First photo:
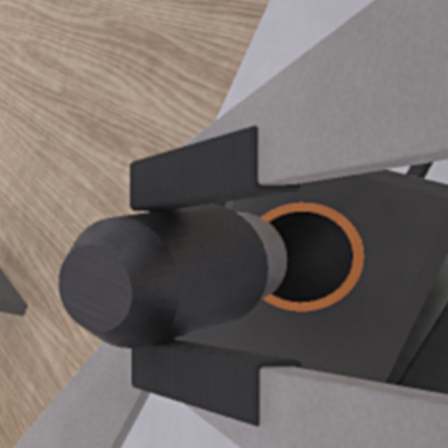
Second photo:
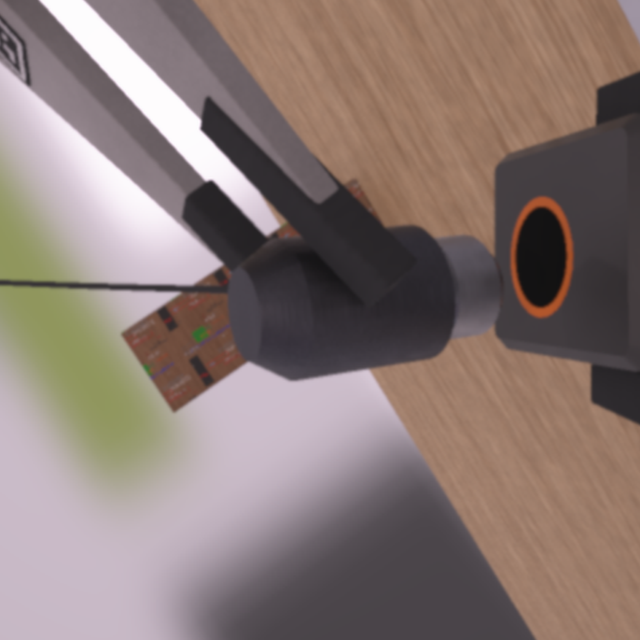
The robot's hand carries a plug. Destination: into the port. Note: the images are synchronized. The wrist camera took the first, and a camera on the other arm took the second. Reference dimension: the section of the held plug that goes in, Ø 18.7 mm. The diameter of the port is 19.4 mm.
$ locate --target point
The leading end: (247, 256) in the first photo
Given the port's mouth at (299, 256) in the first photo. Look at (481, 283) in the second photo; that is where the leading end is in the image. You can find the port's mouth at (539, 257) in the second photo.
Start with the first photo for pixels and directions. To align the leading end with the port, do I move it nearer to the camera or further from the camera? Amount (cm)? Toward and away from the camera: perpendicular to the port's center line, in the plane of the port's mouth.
Nearer, 0.54 cm
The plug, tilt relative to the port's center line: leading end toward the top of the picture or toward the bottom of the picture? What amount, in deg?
Up, 8°
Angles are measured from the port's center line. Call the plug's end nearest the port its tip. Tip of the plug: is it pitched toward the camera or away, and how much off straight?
Toward, 10°
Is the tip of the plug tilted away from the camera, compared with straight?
No
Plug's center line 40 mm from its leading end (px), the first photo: (119, 283)
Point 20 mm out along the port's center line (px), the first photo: (262, 256)
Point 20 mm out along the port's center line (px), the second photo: (439, 255)
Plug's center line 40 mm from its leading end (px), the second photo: (282, 309)
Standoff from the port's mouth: 1.25 cm
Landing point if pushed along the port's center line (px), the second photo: (544, 284)
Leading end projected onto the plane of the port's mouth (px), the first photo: (271, 256)
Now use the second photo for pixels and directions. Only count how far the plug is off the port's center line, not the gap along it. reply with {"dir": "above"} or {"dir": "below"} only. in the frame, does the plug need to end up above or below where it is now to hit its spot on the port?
{"dir": "above"}
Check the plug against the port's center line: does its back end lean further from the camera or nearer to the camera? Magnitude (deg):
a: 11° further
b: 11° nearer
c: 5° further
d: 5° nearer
b
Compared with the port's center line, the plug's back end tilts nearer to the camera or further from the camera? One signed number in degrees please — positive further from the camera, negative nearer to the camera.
-11
